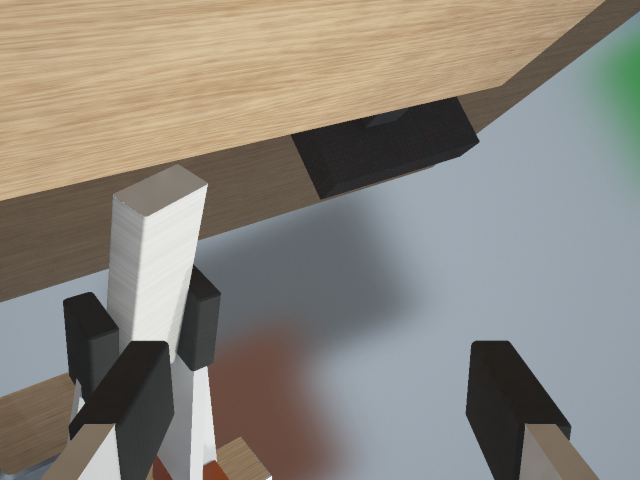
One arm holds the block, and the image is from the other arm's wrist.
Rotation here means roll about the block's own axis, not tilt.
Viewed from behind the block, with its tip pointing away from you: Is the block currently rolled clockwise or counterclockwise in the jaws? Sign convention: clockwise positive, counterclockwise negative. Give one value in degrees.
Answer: +19

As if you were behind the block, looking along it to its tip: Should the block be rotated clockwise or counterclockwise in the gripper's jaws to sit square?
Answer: Counterclockwise
